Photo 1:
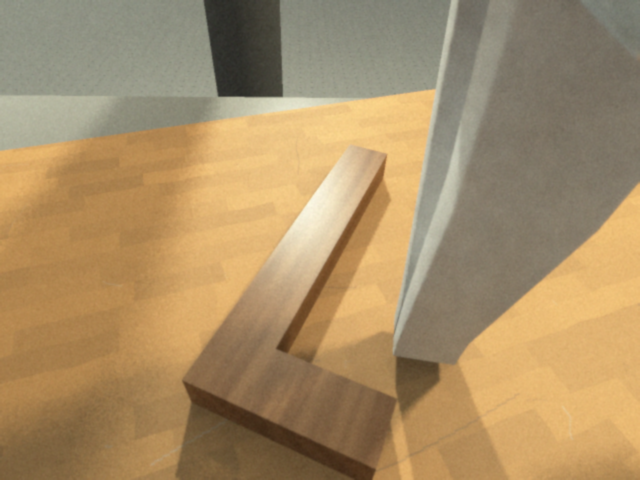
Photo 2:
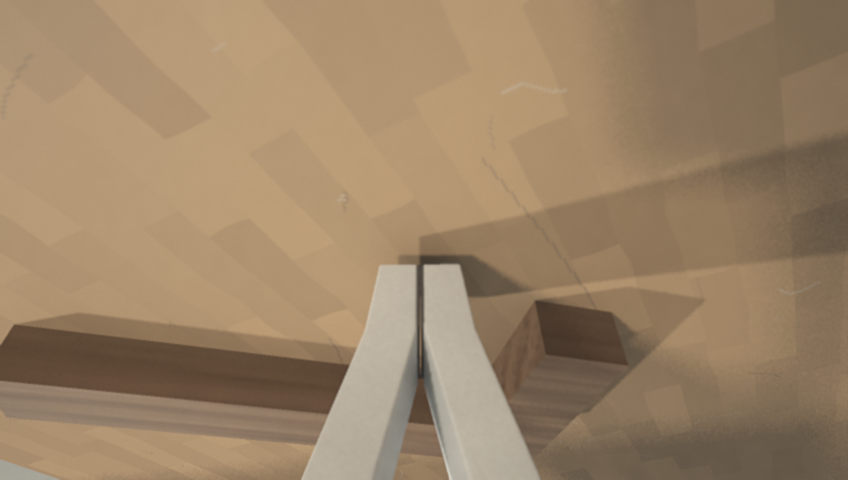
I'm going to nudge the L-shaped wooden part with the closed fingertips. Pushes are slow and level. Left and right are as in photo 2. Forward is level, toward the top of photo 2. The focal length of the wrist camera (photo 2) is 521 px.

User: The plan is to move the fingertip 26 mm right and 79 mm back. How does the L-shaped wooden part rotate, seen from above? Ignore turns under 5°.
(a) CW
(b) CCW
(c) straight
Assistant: a

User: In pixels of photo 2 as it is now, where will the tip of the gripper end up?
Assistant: (499, 442)

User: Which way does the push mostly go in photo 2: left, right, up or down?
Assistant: down

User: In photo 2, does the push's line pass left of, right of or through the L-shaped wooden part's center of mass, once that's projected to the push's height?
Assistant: Right of it

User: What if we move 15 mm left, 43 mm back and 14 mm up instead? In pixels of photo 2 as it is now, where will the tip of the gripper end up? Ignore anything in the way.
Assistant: (364, 439)
